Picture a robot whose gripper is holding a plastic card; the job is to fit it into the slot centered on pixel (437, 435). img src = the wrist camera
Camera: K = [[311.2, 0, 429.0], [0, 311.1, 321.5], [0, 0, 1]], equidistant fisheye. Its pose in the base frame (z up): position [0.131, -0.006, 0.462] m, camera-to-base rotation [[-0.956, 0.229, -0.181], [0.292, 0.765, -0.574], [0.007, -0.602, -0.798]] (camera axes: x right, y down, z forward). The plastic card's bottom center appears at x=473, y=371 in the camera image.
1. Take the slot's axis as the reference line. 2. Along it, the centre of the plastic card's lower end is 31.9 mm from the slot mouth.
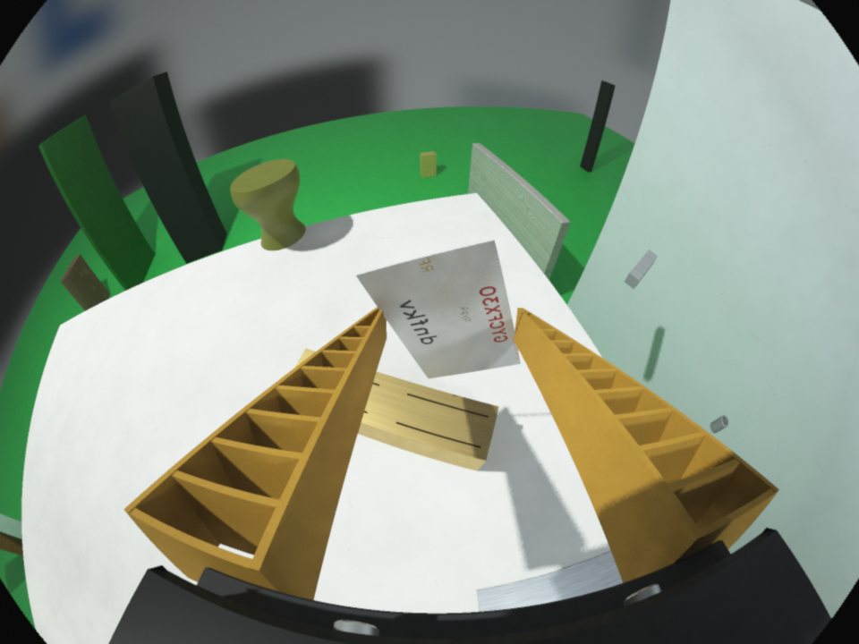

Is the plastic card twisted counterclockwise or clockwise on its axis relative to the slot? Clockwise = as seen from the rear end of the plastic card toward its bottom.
counterclockwise

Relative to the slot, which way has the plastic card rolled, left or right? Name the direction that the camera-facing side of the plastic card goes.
right

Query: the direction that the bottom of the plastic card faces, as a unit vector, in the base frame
[-0.31, 0.13, -0.94]

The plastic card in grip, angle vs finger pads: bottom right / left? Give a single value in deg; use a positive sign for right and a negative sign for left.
19

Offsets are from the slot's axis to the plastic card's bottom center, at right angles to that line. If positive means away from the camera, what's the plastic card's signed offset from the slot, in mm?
+32 mm

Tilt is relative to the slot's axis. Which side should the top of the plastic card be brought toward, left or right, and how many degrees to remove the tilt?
Right, 19°

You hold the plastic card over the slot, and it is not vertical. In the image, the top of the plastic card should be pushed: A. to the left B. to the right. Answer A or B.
B

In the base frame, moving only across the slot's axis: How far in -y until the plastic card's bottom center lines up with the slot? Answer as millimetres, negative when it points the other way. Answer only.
-21

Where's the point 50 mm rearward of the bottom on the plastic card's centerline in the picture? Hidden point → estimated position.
x=449, y=317

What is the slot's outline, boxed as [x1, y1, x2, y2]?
[397, 422, 479, 447]

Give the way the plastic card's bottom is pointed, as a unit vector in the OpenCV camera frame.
[0.33, 0.60, 0.73]

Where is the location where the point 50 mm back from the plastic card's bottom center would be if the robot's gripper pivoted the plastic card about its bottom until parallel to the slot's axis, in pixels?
x=487, y=317

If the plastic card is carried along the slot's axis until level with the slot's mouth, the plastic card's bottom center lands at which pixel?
x=467, y=394
